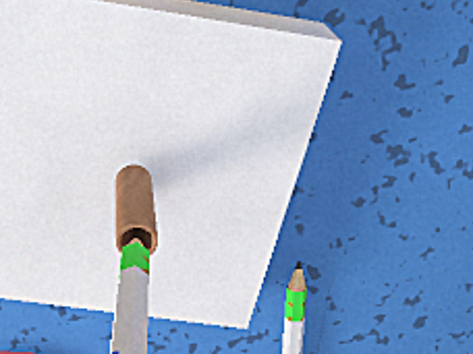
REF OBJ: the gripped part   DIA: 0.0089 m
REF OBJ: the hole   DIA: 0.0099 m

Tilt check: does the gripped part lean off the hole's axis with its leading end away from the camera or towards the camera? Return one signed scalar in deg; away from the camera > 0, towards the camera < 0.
6
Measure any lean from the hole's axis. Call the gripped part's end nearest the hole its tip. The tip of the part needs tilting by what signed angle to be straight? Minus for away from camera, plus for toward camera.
+6°
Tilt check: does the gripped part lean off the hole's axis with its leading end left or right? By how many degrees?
Right, 3 degrees
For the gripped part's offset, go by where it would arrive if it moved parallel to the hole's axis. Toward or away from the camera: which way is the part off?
Toward the camera
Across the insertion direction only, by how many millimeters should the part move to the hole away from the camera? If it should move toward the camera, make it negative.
+3.2 mm
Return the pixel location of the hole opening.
(136, 242)
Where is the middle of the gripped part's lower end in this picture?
(136, 238)
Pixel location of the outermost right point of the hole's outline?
(153, 241)
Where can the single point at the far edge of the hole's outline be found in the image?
(137, 256)
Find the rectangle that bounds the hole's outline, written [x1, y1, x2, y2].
[120, 228, 153, 256]
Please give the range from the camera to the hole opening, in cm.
21.6 cm
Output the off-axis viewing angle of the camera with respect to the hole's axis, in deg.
29 degrees
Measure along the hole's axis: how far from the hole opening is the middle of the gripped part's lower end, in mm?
3.3 mm
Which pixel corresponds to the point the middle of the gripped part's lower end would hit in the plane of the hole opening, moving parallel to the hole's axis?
(135, 233)
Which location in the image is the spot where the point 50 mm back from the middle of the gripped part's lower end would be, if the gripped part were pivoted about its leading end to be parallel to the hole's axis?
(141, 338)
